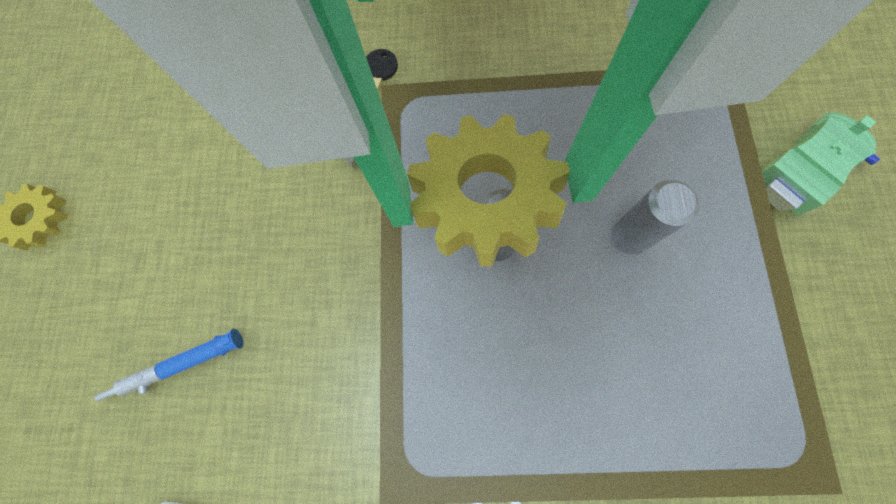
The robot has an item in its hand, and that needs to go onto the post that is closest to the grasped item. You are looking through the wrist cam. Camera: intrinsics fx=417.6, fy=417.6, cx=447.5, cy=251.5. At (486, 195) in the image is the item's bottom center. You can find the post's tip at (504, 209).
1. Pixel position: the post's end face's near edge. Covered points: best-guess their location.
(501, 226)

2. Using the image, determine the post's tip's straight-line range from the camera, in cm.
11.2 cm

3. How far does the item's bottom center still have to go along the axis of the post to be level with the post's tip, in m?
0.0036 m

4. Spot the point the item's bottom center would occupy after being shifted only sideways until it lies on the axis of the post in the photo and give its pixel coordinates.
(505, 204)

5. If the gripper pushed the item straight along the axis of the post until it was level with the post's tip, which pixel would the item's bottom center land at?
(486, 200)

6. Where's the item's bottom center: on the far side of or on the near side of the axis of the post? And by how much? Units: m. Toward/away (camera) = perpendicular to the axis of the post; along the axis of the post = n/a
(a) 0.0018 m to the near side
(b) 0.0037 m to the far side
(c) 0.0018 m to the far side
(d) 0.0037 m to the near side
c

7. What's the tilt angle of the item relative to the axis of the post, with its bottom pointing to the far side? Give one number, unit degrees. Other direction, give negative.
-7

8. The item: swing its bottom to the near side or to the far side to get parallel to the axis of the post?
far side

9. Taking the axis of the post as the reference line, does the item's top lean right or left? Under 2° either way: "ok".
left

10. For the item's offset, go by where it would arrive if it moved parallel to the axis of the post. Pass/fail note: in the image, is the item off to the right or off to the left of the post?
Off to the left

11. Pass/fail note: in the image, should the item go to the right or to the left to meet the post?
To the right

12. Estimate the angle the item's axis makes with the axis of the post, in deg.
8
